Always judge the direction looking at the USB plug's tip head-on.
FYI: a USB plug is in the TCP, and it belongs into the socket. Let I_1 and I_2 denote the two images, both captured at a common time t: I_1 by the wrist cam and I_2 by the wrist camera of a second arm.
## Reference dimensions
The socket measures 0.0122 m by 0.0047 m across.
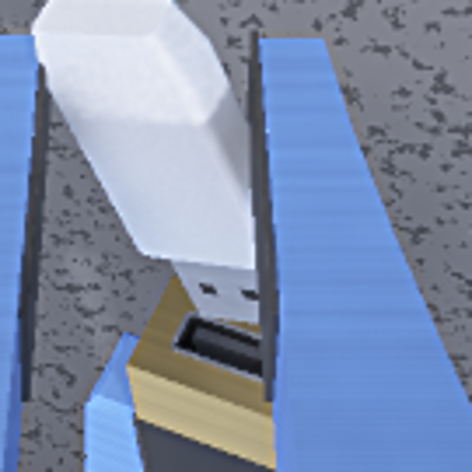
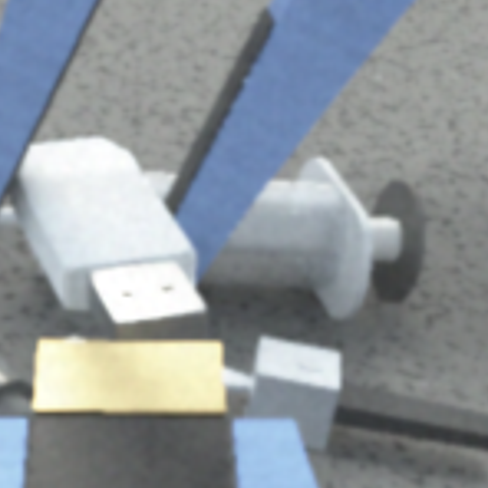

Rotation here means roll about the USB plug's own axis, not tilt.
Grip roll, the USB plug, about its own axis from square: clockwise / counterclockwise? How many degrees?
26 deg counterclockwise
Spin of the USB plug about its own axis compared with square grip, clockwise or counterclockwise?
Counterclockwise
